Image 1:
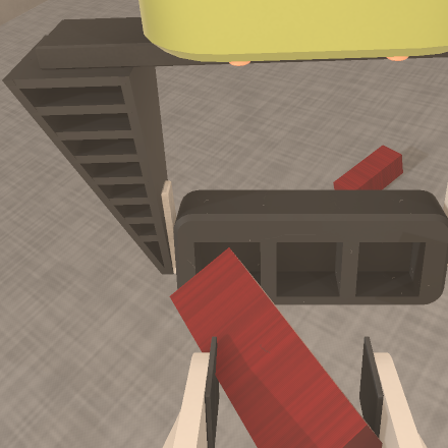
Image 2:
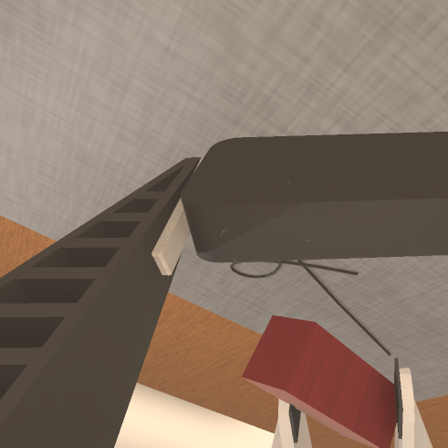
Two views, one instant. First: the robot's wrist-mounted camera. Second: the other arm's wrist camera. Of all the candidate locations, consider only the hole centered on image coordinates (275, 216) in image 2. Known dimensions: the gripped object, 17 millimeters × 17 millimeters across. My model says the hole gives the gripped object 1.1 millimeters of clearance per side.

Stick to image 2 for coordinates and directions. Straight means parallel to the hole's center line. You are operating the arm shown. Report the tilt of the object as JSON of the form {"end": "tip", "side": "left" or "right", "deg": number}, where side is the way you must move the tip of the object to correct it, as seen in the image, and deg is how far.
{"end": "tip", "side": "right", "deg": 32}
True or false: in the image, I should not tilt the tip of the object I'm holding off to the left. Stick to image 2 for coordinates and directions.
True
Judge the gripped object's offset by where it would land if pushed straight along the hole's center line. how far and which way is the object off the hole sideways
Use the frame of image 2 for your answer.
4.8 mm left
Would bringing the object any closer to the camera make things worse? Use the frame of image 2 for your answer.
Yes
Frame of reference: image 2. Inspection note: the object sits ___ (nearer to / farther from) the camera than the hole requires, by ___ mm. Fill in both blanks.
Nearer to, 15.4 mm
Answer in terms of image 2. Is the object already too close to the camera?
Yes
